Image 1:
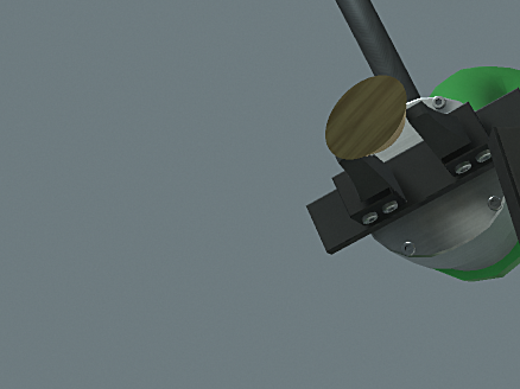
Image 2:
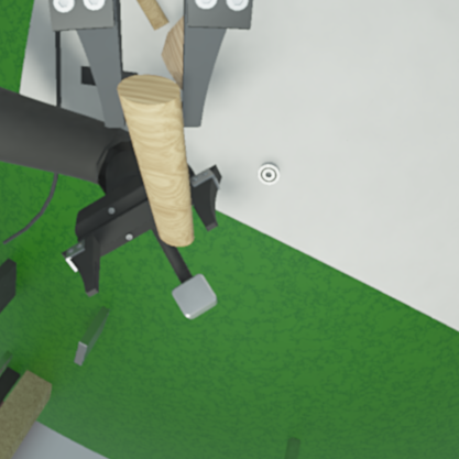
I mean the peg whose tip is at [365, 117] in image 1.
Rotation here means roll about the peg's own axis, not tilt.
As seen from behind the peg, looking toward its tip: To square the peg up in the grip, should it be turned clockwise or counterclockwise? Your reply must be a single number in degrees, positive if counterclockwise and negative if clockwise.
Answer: 18.1

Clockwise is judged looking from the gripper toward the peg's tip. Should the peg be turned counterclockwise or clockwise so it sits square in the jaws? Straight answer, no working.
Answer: counterclockwise

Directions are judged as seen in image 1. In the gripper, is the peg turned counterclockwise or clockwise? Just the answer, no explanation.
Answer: counterclockwise

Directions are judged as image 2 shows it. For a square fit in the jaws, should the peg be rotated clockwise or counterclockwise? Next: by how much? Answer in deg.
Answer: 18.1 degrees counterclockwise
